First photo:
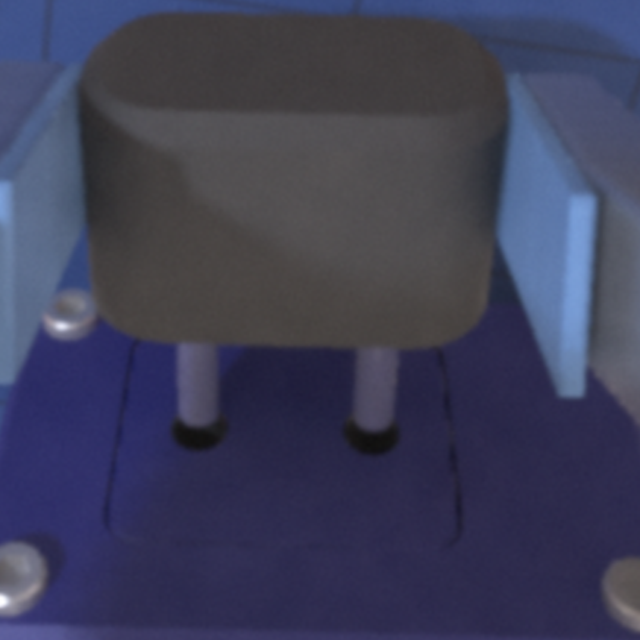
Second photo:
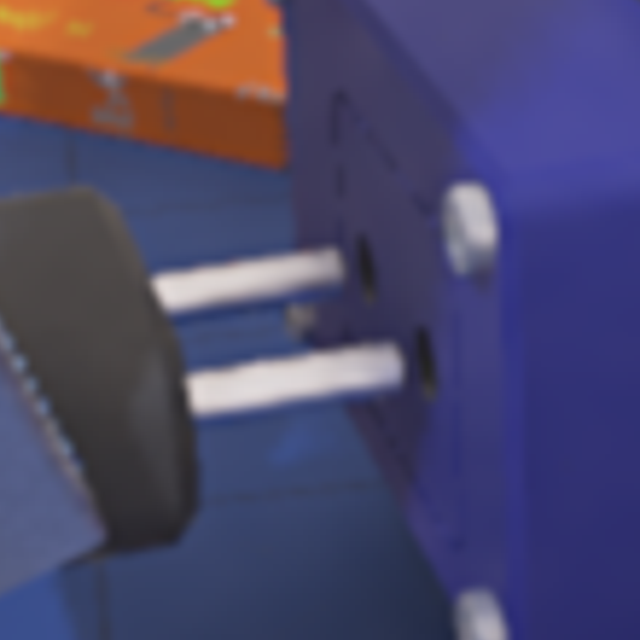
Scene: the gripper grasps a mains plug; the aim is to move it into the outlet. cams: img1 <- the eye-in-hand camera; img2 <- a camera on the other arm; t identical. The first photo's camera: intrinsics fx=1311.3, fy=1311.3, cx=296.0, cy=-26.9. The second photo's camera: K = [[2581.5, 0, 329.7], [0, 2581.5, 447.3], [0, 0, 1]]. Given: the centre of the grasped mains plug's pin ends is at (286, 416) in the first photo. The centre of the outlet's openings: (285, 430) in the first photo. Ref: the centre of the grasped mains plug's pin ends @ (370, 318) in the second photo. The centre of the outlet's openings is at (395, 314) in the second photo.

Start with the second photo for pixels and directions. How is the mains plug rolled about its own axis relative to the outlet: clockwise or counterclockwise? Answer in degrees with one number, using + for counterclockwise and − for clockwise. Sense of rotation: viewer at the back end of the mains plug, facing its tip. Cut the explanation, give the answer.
0
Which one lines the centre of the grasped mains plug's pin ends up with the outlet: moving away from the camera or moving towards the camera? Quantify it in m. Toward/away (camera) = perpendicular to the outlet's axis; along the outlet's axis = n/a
0.000 m
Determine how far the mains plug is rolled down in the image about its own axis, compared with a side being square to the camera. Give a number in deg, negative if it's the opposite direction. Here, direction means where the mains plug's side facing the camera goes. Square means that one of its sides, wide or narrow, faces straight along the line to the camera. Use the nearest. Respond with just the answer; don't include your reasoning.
+28
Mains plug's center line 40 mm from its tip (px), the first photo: (293, 118)
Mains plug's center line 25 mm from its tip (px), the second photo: (85, 366)
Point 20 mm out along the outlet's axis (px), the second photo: (168, 352)
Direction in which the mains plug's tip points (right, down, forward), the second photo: [0.97, -0.17, 0.19]
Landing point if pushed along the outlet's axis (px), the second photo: (395, 314)
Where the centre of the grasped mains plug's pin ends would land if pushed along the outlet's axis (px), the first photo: (285, 430)
